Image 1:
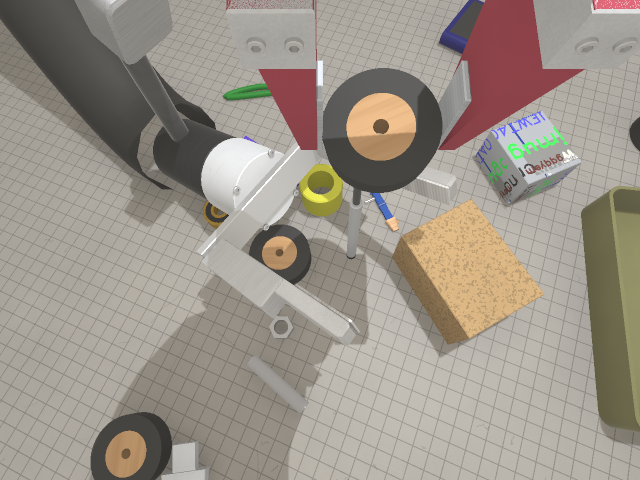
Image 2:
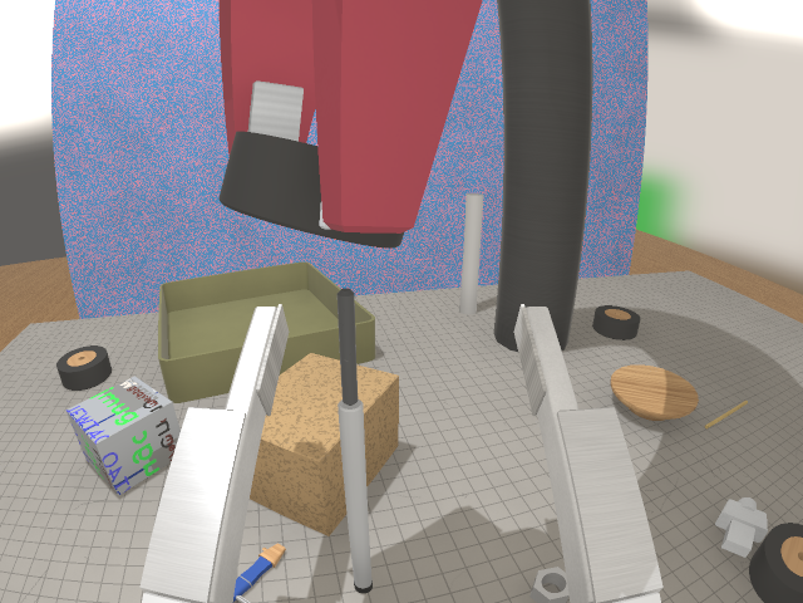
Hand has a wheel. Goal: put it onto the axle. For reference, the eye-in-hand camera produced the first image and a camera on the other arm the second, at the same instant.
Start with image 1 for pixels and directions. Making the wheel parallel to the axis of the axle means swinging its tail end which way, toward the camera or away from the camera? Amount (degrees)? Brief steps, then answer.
Lower end at (378, 140)
10 mm back along its center line: (379, 132)
If it were straight, that would be at (380, 126)
The difference has a component of 6.0 px toward the camera
At about 1.99 px/mm, that's 6.0 / 1.99 = 3.0 mm
Its tail end leans asin(3.0 / 10) = 17° that way, so its lower end points away from the camera
Final answer: away, 17°

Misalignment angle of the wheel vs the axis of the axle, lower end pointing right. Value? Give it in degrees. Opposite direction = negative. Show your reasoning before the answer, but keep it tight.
Lower end at (378, 140)
10 mm back along its center line: (379, 132)
If it were straight, that would be at (380, 126)
The difference has a component of 0.1 px left
At about 2.39 px/mm, that's 0.1 / 2.39 = 0.0 mm
Its tail end leans asin(0.0 / 10) = 0° that way
Final answer: 0

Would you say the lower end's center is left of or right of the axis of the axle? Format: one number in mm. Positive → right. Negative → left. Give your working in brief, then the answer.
Lower end at (378, 140), axle at (359, 171)
Gap along the axis ≈ 17.2 mm
Pushed straight on, it lands at (375, 160)
Its miss has a component of 14.2 px right
Scale that way ≈ 2.06 px/mm
Offset = 14.2 / 2.06 = 6.9 mm
Final answer: 6.9

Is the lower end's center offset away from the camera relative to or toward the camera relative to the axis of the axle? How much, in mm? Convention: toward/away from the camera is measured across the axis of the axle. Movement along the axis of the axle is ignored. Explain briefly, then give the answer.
Image 1: lower end at (378, 140), axle at (359, 171)
Image 2: lower end at (309, 222), axle at (345, 289)
Let g be the gap along the axis, d the offset away from image 1's camera, and s the offset to the right in image 1
s ≈ 6.9 mm
In image 1 it looks 14.4 mm out along the axis: 0.51 g + 0.86 d - 0.03 s = 14.4
In image 2 it looks 17.5 mm out along the axis: 0.94 g - 0.12 d + 0.31 s = 17.5
Solving: g = 17.2 mm, d = 6.8 mm
Final answer: away, 6.8 mm

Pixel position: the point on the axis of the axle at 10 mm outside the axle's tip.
(360, 160)

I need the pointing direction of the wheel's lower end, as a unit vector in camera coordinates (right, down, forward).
[0.10, 0.04, 0.99]

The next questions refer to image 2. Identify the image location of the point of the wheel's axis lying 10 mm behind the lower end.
(319, 184)

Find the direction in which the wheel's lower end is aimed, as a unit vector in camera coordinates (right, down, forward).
[-0.28, 0.94, 0.21]

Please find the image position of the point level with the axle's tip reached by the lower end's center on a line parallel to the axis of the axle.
(312, 285)

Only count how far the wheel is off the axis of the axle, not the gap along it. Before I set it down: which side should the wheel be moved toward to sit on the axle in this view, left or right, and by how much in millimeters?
Right, 8.6 millimeters
